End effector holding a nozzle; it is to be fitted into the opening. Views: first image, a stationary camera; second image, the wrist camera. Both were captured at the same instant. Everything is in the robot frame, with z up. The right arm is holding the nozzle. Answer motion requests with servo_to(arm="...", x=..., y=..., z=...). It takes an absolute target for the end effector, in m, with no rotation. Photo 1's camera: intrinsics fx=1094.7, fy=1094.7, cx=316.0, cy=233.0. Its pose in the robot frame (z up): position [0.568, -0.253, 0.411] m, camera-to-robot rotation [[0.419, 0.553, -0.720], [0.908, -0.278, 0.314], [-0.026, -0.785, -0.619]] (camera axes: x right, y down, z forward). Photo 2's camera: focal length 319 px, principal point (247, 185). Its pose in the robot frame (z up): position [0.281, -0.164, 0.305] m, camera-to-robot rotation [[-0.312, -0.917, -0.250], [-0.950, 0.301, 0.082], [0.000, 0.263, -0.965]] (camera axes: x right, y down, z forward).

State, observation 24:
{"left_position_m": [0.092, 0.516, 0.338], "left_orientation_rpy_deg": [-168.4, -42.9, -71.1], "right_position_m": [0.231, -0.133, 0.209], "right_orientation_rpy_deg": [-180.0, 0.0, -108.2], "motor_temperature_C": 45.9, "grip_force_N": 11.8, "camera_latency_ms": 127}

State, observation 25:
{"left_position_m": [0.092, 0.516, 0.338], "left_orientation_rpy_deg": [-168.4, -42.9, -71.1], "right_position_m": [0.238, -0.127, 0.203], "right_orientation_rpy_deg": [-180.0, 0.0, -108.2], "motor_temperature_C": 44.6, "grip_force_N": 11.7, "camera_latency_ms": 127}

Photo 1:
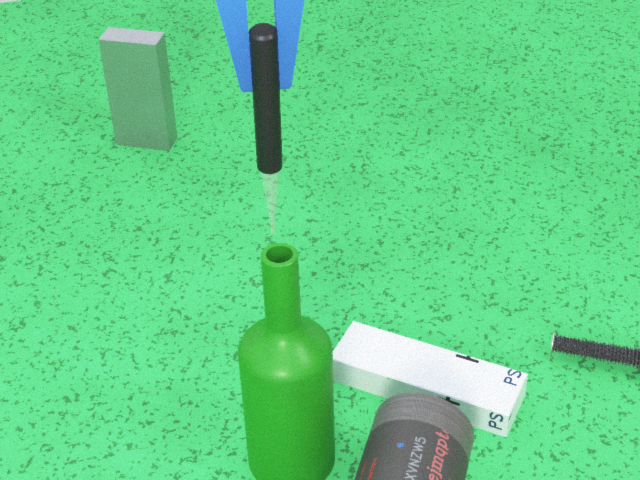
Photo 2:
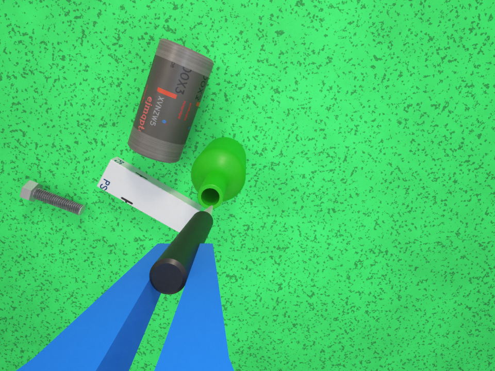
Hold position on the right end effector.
servo_to(arm="right", x=0.238, y=-0.127, z=0.203)
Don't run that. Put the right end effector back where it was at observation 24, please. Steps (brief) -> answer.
Now at [0.238, -0.127, 0.203]
Move by [-0.007, -0.006, 0.006]
x: 0.238 - 0.007 = 0.231
y: -0.127 - 0.006 = -0.133
z: 0.203 + 0.006 = 0.209
So: servo_to(arm="right", x=0.231, y=-0.133, z=0.209)
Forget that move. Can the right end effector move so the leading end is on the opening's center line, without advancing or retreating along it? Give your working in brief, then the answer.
Now at [0.238, -0.127, 0.203]
Move by [0.003, 0.001, 0.000]
x: 0.238 + 0.003 = 0.241
y: -0.127 + 0.001 = -0.126
z: 0.203 + 0.000 = 0.203
So: servo_to(arm="right", x=0.241, y=-0.126, z=0.203)
